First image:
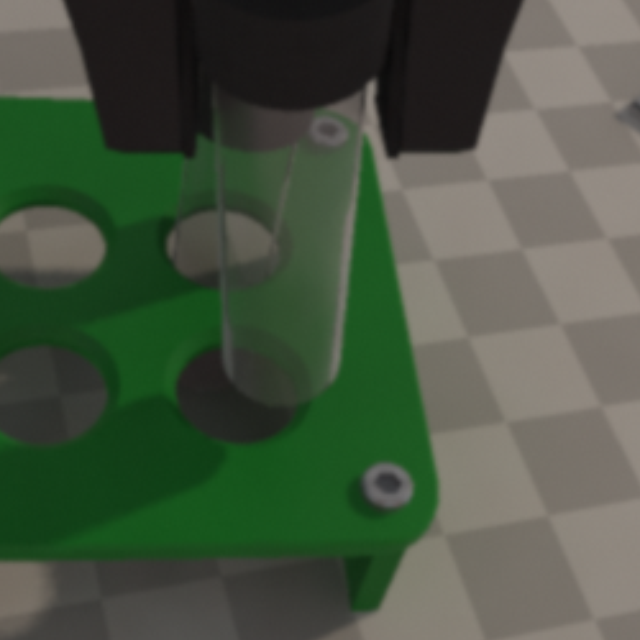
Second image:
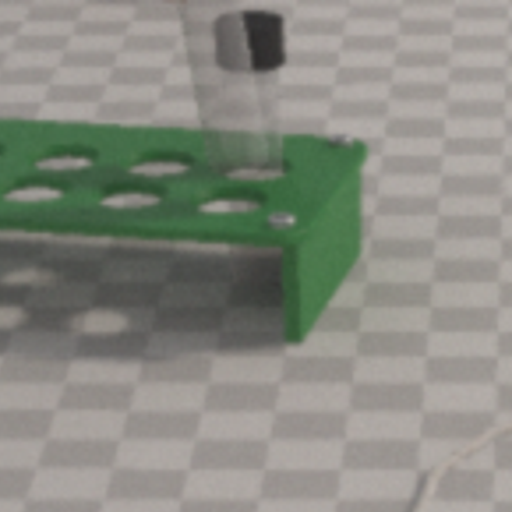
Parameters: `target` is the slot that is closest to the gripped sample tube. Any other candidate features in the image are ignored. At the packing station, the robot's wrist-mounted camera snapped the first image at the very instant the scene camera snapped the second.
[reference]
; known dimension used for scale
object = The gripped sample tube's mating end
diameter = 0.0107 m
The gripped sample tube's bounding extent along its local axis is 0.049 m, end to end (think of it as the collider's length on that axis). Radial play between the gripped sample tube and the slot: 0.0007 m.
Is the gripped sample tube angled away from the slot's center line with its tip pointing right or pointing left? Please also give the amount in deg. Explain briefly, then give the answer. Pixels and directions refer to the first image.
Tip at [281, 360]
30 mm back along its center line: [287, 147]
If it were straight, that would be at [338, 125]
The difference has a component of 44.9 px left
At about 13.51 px/mm, that's 44.9 / 13.51 = 3.3 mm
Its rear end leans asin(3.3 / 30) = 6° that way, so its tip points right
Answer: Right, 6°
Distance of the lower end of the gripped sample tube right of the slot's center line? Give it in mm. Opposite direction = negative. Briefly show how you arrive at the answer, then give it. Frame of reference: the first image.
Tip at [281, 360], slot at [238, 384]
Gap along the axis ≈ 7.2 mm
Pushed straight in, it lands at [270, 404]
Its miss has a component of 35.6 px right
Scale that way ≈ 10.31 px/mm
Offset = 35.6 / 10.31 = 3.5 mm
Answer: +3.5
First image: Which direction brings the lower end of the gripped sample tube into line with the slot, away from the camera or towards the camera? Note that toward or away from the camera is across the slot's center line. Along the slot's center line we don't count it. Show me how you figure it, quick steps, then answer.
The first image: tip at [281, 360], slot at [238, 384]
The second image: tip at [239, 165], slot at [228, 199]
Let g be the gap along the axis, d the offset away from the first image's camera, and s the offset to the right in the first image
s ≈ 3.5 mm
In the first image it looks 2.9 mm out along the axis: 0.58 g + 0.81 d - 0.02 s = 2.9
In the second image it looks 5.9 mm out along the axis: 0.95 g + 0.27 d - 0.16 s = 5.9
Solving: g = 7.2 mm, d = -1.5 mm
Answer: Away
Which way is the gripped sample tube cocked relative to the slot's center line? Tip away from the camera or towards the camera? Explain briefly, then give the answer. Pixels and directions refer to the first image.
Tip at [281, 360]
30 mm back along its center line: [287, 147]
If it were straight, that would be at [338, 125]
The difference has a component of 28.9 px towards the camera
At about 9.27 px/mm, that's 28.9 / 9.27 = 3.1 mm
Its rear end leans asin(3.1 / 30) = 6° that way, so its tip points away from the camera
Answer: Away
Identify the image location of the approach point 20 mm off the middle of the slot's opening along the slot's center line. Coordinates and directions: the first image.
[266, 250]
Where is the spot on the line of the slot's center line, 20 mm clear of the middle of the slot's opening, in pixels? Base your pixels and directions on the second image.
[224, 90]
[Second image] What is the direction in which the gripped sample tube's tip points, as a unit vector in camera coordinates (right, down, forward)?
[0.16, 0.80, 0.57]
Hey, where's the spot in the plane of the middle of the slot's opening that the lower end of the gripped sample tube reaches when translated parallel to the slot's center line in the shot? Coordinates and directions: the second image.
[241, 204]
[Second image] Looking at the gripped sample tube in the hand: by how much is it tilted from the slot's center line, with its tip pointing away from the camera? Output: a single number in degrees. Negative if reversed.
+2
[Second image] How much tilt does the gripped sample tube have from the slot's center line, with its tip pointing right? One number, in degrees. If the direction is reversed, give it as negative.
+9
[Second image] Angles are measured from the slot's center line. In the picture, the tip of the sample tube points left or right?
right
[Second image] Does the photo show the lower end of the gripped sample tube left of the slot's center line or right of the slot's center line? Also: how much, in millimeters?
Right, 2.2 mm
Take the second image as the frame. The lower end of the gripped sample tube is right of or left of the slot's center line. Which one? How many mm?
Right, 2.2 mm
